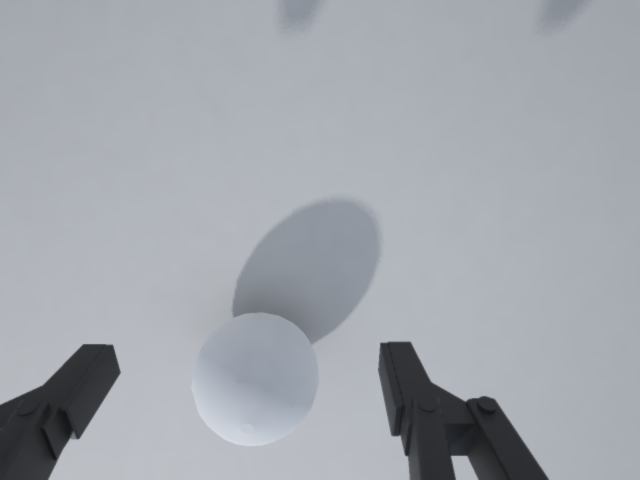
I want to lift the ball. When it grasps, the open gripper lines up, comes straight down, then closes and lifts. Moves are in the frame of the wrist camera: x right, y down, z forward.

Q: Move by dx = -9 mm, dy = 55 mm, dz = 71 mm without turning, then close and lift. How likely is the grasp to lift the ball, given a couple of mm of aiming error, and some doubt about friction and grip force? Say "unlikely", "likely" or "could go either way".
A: could go either way

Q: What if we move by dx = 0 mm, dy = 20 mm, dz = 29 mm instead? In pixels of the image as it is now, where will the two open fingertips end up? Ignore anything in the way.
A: (155, 385) and (367, 383)

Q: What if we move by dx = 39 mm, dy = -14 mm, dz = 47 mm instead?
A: (262, 295) and (452, 294)

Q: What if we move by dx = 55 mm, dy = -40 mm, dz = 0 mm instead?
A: (287, 235) and (547, 233)

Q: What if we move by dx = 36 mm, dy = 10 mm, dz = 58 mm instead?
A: (259, 342) and (438, 340)
